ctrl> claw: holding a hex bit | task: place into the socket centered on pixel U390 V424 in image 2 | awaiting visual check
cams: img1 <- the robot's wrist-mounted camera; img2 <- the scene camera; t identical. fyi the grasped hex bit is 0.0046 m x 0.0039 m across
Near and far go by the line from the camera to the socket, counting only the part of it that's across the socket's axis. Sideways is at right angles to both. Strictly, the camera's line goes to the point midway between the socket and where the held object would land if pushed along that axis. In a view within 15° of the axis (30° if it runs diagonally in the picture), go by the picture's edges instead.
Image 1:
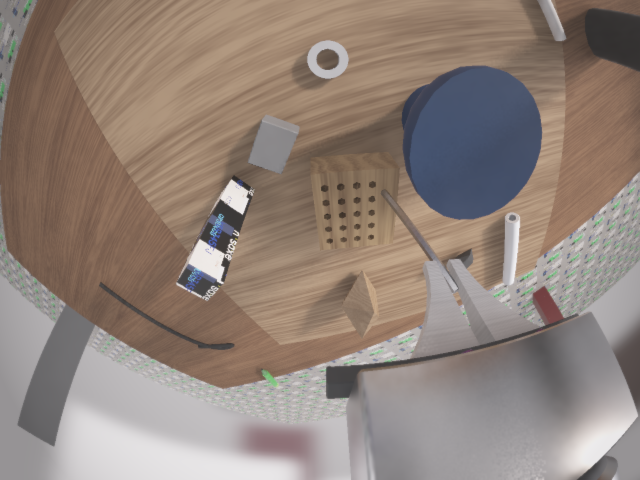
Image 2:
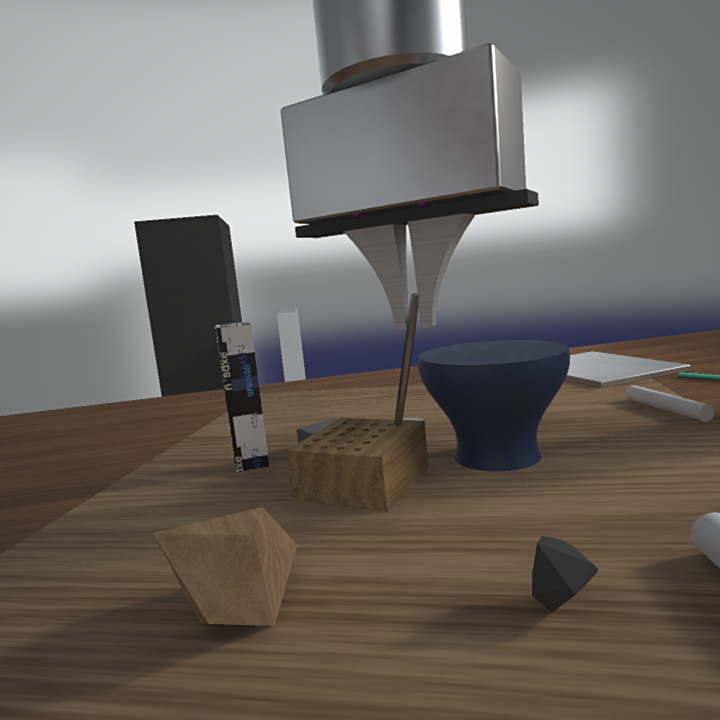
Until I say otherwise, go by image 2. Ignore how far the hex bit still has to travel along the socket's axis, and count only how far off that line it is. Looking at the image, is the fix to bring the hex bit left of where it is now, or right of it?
The fix is to bring it left.
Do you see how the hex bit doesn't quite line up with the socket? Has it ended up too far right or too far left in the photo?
It's ended up too far right.
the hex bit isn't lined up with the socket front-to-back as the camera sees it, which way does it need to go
back, away from the camera
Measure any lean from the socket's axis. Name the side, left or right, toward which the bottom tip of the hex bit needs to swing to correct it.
right
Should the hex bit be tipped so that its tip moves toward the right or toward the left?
Its tip should move toward the right.
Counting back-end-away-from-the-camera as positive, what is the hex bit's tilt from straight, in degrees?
-17 degrees
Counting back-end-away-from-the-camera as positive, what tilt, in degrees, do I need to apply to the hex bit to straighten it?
17 degrees
